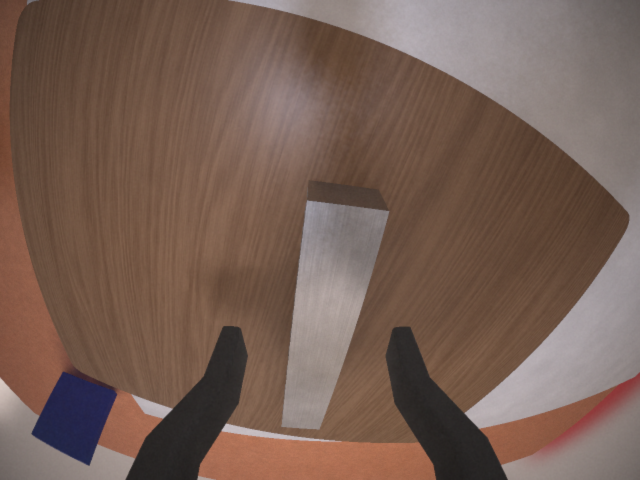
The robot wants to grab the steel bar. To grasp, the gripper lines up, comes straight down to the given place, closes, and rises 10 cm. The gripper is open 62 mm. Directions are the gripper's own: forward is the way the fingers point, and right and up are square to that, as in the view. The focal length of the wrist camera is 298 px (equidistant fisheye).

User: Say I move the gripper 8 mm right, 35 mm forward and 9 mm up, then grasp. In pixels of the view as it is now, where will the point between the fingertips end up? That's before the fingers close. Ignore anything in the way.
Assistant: (332, 277)

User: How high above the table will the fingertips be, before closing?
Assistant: 13 mm

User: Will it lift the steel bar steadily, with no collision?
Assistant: No

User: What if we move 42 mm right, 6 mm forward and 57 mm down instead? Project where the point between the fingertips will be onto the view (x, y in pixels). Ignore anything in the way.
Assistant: (387, 393)

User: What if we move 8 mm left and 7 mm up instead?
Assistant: (297, 334)
